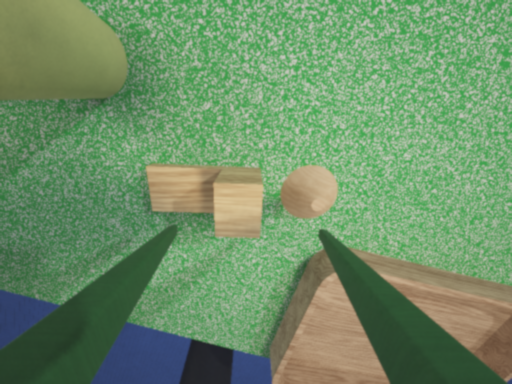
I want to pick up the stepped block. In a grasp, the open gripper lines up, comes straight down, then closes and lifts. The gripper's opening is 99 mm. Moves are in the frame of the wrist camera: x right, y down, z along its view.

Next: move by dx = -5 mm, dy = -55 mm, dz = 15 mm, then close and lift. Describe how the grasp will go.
The fingers miss it, and close on air.
